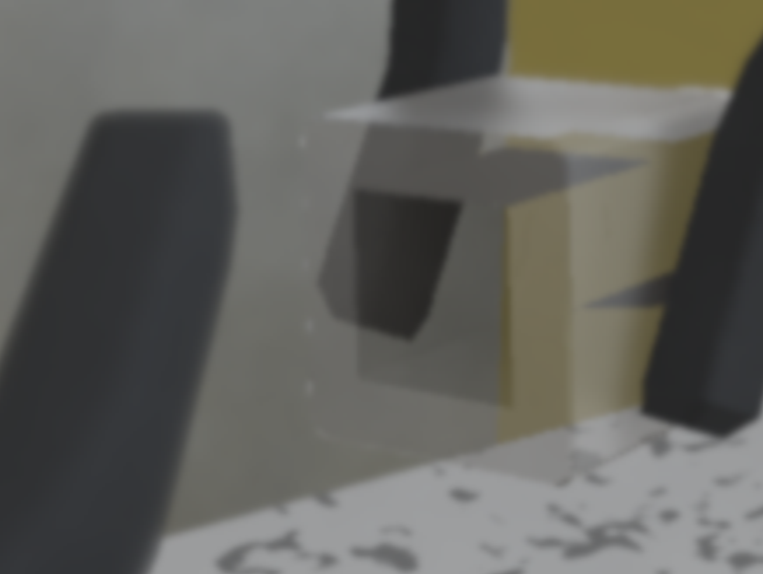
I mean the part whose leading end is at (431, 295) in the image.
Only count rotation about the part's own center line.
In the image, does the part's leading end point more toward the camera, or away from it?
Toward
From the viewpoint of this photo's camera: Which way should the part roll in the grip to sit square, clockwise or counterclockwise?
Clockwise
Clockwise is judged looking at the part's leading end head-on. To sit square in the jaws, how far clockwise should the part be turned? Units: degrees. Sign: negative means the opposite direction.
+5.9
